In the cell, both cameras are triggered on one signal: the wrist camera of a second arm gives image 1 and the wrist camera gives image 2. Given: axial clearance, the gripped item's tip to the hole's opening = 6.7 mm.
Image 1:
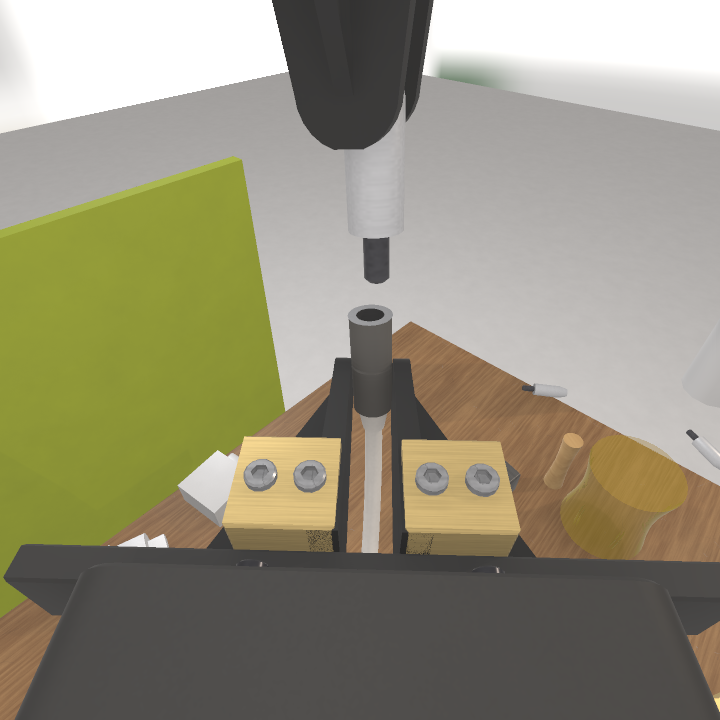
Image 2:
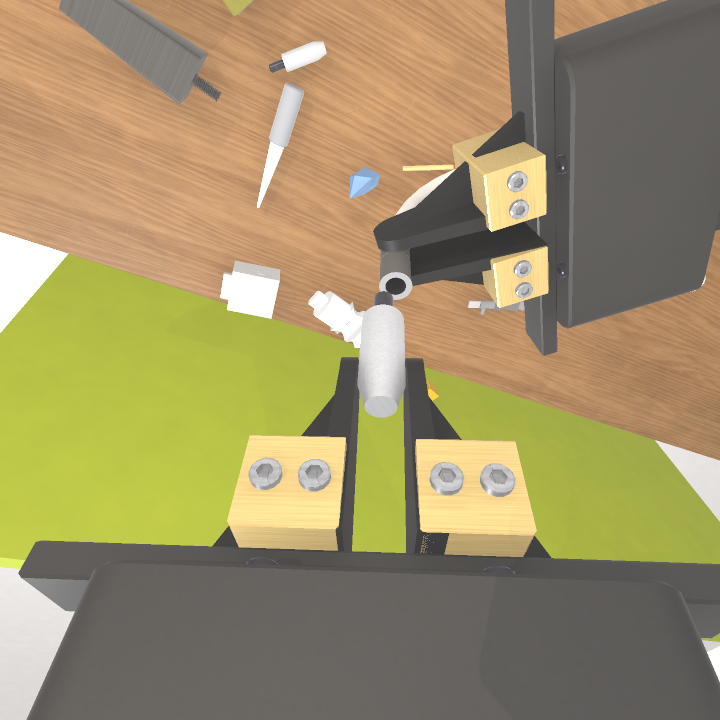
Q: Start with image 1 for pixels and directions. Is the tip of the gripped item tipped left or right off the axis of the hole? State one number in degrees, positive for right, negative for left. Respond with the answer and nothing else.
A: 0
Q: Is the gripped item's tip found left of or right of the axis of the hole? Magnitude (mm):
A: 1.6 mm right
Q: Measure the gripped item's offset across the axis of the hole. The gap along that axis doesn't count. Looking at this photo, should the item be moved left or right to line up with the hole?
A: It should be moved left.
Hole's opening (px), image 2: (395, 286)
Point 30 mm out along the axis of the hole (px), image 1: (365, 168)
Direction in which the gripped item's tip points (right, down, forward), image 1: [0.04, 0.84, 0.54]
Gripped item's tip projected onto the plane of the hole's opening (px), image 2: (383, 284)
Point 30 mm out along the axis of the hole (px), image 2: (397, 354)
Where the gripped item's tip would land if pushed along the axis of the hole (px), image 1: (377, 308)
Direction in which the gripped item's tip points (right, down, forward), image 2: [0.05, -0.69, 0.72]
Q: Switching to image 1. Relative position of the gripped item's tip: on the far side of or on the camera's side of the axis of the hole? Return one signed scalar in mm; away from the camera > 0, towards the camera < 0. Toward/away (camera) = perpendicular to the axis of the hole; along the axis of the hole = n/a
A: 3.2
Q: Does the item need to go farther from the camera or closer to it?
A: Closer to the camera, by 3.2 mm.
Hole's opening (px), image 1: (370, 314)
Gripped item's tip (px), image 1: (376, 280)
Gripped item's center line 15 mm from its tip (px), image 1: (375, 209)
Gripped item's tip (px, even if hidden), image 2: (383, 297)
